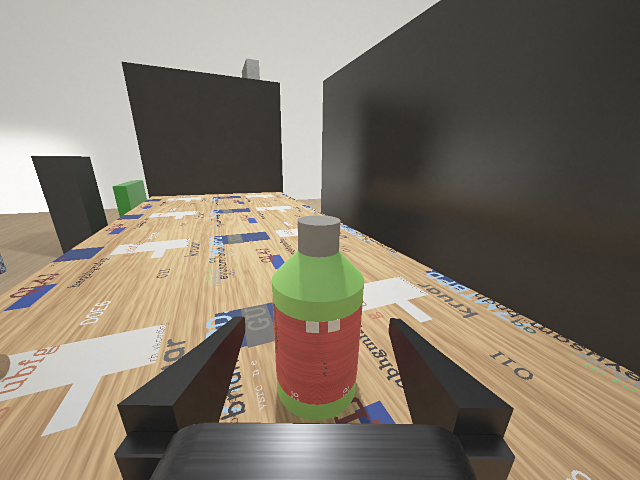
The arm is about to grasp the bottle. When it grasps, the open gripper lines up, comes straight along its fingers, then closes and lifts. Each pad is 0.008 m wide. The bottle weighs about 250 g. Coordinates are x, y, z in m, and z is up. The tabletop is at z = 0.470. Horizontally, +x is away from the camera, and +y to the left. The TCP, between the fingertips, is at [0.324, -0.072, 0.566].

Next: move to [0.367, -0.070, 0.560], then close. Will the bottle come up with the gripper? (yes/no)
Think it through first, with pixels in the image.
Open fingertips: [261, 290] and [368, 292]
Their height above the table: 0.090 m
Way in: clear.
The fingers overlap it by 0.023 m from their tips.
Width at the pads: 0.061 m
Once gripped, the pads press on it about 15° from head-on.
Weight: about 250 g
Center of mass: [317, 324]
The pads can hold that.
Answer: yes

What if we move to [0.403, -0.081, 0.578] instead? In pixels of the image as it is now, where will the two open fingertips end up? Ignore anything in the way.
[284, 247] and [375, 248]

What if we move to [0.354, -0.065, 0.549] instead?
[250, 315] and [363, 317]
